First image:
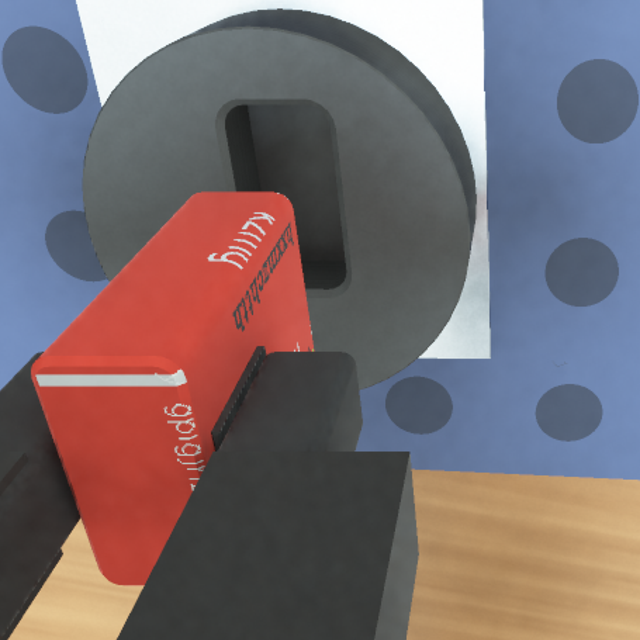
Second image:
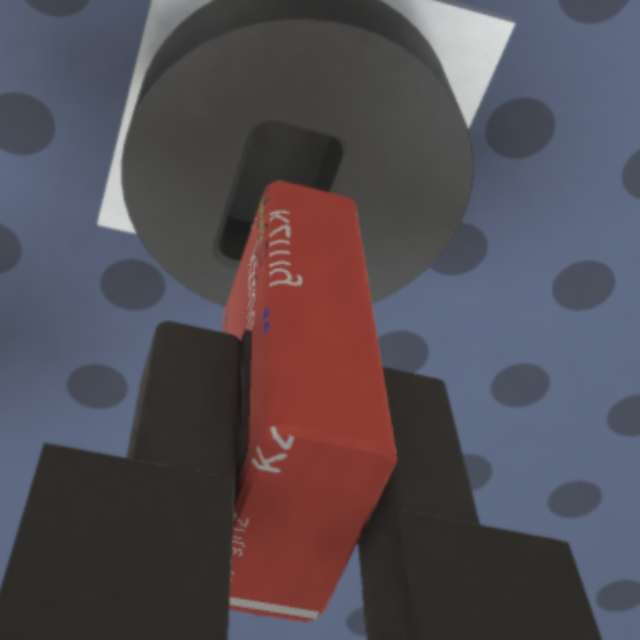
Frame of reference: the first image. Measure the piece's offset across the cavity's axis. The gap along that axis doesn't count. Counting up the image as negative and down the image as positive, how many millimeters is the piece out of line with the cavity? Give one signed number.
+6.0 mm
